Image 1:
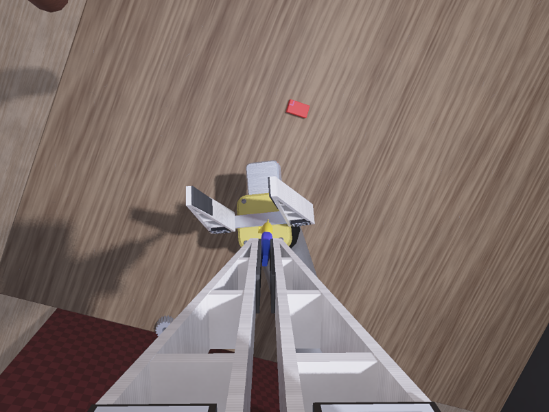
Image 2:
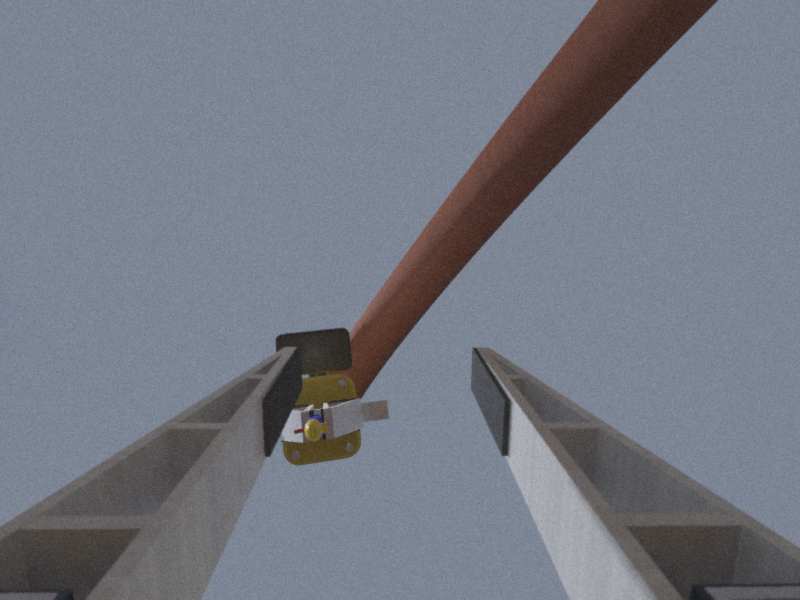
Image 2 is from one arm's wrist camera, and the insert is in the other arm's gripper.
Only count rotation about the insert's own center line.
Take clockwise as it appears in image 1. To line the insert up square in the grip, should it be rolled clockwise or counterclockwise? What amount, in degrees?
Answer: counterclockwise, 5.0°

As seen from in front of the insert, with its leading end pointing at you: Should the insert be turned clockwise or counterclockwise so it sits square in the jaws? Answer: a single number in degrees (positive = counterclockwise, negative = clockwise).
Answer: -5.0
